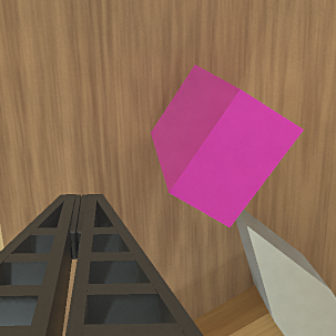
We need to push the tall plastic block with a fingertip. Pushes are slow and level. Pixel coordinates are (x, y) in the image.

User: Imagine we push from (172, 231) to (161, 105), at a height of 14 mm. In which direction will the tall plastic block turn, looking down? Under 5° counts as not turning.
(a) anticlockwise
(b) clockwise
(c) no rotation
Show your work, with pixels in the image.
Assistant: In the image, it goes mostly up.
The center of mass is at (209, 131). Projected to the push's height, it's at (198, 119).
The push's line passes left of the center of mass.
Pushing up, left of the center of mass, turns it clockwise.
Answer: b
